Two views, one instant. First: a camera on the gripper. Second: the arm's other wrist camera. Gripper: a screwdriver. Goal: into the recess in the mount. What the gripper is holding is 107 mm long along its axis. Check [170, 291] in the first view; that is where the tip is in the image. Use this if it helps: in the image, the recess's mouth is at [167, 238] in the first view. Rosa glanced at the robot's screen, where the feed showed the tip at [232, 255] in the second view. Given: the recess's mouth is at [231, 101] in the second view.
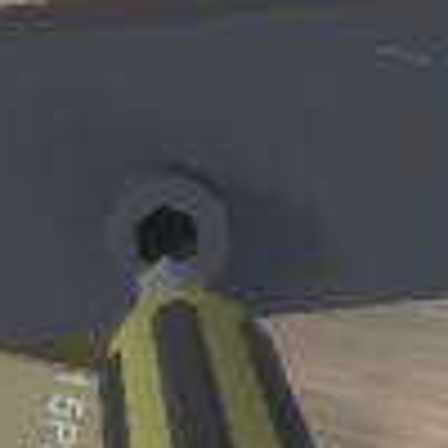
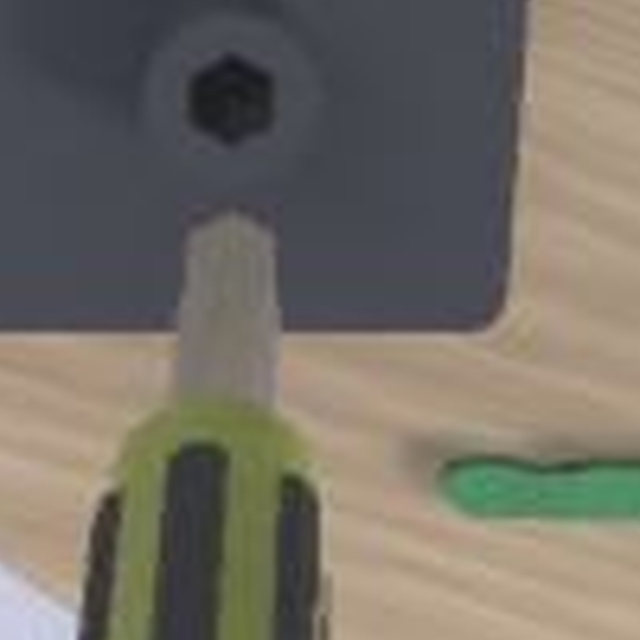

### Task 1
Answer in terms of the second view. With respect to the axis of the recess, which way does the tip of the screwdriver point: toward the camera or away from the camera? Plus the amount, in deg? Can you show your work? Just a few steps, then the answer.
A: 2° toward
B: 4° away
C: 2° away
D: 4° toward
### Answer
If it were straight, the screwdriver would be seen about 23° from end-on
It's seen about 27° from end-on
Its tail end leans 27 - 23 = 4° away from the camera, so its tip points toward the camera
Answer: D
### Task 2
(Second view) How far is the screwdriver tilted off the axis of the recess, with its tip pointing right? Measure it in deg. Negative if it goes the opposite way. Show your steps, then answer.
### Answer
Tip at [232, 255]
30 mm back along its center line: [217, 461]
If it were straight, that would be at [237, 433]
The difference has a component of 20.4 px left
At about 14.64 px/mm, that's 20.4 / 14.64 = 1.4 mm
Its tail end leans asin(1.4 / 30) = 3° that way, so its tip points right
Answer: 3
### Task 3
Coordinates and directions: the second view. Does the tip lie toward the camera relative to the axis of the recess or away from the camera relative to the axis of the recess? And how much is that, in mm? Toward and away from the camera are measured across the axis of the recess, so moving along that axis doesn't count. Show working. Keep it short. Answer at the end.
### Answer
The second view: tip at [232, 255], recess at [231, 101]
The first view: tip at [170, 291], recess at [167, 238]
Let g be the gap along the axis, d the offset away from the second view's camera, and s the offset to the right in the second view
s ≈ -0.3 mm
In the second view it looks 11.2 mm out along the axis: 0.35 g + 0.94 d = 11.2
In the first view it looks 5.3 mm out along the axis: 0.26 g - 0.96 d + 0.11 s = 5.3
Solving: g = 27.2 mm, d = 1.8 mm
Answer: away, 1.8 mm
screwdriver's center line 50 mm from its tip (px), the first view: [200, 425]
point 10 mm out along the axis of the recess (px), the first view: [168, 262]
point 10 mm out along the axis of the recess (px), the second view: [232, 146]
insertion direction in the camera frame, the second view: [0.01, -0.61, 0.79]
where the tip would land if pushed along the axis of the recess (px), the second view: [228, 122]
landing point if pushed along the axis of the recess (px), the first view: [167, 223]
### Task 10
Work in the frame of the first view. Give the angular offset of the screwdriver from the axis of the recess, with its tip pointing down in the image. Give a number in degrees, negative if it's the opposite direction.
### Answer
4
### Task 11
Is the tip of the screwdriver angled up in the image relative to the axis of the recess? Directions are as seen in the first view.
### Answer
no
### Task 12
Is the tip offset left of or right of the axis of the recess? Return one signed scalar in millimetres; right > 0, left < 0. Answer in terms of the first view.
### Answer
0.0
